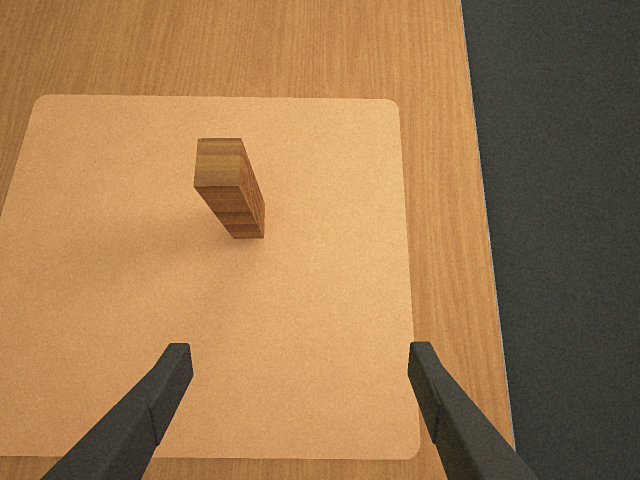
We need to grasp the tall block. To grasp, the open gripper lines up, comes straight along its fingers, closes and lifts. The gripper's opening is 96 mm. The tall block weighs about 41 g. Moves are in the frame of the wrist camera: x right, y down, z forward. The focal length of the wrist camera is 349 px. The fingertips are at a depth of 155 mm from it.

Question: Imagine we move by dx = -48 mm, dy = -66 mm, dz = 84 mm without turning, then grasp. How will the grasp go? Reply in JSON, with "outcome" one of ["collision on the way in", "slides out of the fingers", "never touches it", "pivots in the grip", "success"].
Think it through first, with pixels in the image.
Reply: Open fingertips: [167, 220] and [307, 220]
Their height above the table: 41 mm
Way in: clear.
The fingers overlap it by 11 mm from their tips.
Width at the pads: 23 mm
Once gripped, the pads press on it head-on.
Weight: about 41 g
Center of mass: [236, 197]
The pads can hold that.
Answer: {"outcome": "success"}

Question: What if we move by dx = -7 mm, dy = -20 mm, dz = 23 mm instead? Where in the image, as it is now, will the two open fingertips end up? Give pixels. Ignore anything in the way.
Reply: [194, 305] and [383, 305]

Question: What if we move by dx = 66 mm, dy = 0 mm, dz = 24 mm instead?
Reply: [337, 343] and [524, 342]

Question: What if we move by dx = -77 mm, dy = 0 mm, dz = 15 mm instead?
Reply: [43, 348] and [242, 347]

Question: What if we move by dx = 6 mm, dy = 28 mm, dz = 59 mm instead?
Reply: [237, 373] and [393, 372]

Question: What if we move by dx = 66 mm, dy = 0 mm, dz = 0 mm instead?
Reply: [340, 359] and [555, 358]

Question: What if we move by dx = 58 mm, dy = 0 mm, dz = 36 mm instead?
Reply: [323, 337] and [498, 336]

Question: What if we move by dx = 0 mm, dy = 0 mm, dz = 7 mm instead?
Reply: [197, 354] and [404, 353]
